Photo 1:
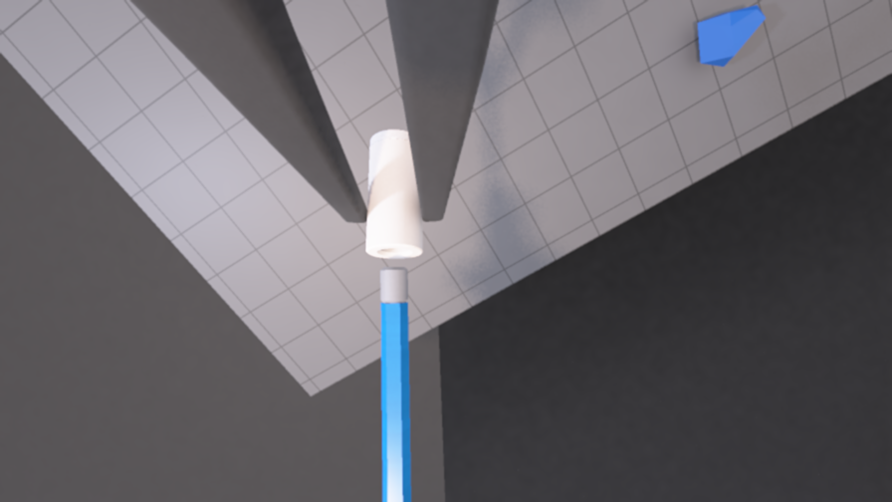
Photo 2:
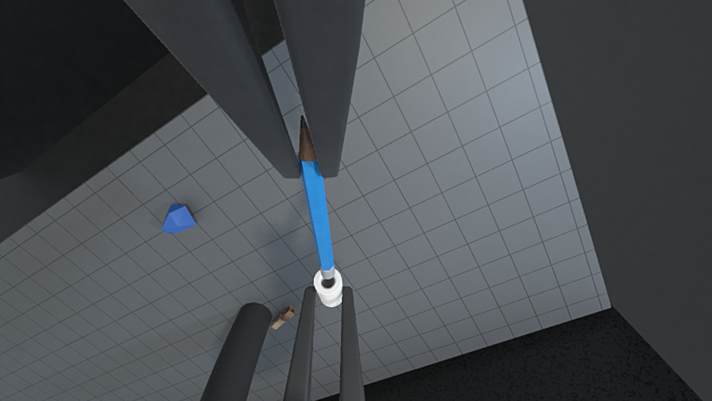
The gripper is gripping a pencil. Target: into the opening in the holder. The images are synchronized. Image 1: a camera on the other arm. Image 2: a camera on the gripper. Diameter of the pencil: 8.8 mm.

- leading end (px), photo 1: (394, 267)
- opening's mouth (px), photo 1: (394, 252)
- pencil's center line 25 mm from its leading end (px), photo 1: (395, 344)
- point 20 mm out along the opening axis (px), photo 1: (393, 315)
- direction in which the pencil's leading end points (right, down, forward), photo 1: [-0.02, -1.00, 0.06]
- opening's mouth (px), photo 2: (327, 280)
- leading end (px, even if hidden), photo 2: (328, 273)
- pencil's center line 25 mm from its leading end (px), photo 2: (324, 252)
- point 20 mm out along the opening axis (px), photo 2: (324, 270)
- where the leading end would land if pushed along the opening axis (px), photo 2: (328, 275)
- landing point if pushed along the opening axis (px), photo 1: (394, 254)
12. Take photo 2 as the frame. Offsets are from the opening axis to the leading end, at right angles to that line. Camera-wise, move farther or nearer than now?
Nearer
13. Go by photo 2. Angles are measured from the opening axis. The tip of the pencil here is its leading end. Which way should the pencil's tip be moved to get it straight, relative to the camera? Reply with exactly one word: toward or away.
away
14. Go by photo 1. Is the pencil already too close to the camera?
No
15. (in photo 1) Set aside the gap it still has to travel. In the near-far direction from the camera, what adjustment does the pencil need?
Move it nearer the camera.
